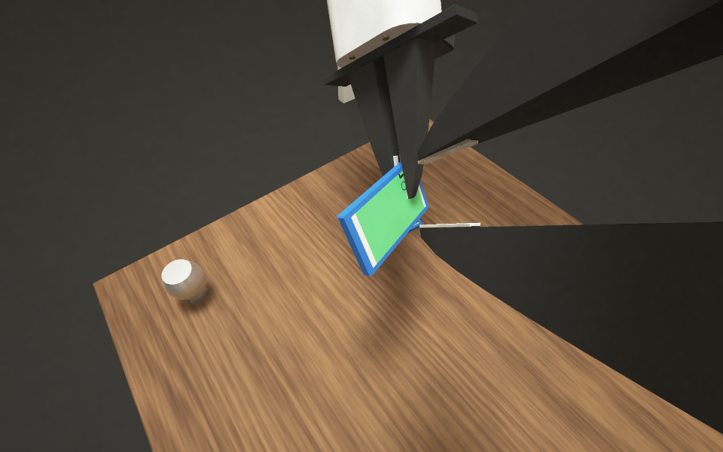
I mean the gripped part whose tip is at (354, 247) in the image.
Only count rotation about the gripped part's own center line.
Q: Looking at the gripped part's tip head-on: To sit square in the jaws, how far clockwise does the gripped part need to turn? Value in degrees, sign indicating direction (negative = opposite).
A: -2

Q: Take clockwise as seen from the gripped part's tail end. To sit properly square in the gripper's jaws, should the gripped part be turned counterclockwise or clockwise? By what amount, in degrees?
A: clockwise, 2°
